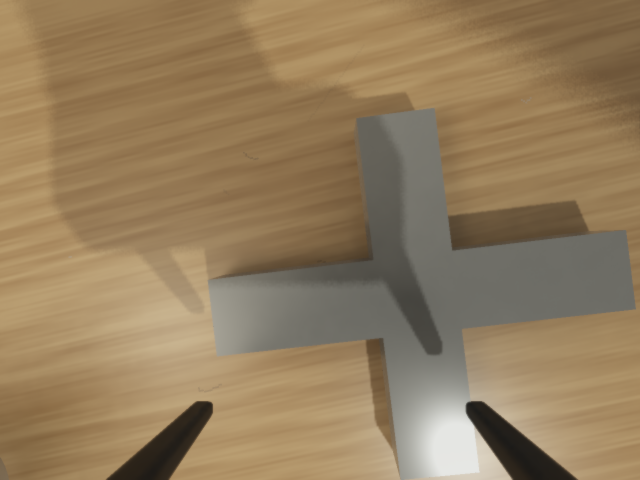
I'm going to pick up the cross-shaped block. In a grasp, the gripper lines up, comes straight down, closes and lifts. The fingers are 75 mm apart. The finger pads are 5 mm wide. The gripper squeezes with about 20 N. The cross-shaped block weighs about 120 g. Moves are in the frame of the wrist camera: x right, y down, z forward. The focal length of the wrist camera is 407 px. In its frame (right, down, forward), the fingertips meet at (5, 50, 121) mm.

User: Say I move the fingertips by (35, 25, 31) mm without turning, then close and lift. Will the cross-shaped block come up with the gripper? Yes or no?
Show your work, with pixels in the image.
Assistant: Open fingertips: (326, 440) and (529, 441)
Their height above the table: 9 mm
Way in: clear.
The fingers overlap it by 11 mm from their tips.
Width at the pads: 27 mm
Once gripped, the pads press on it about 5° from head-on.
Weight: about 120 g
Center of mass: (412, 290), 57 mm horizontally from the middle of where it's gripped
The pads can hold that.
Answer: Yes
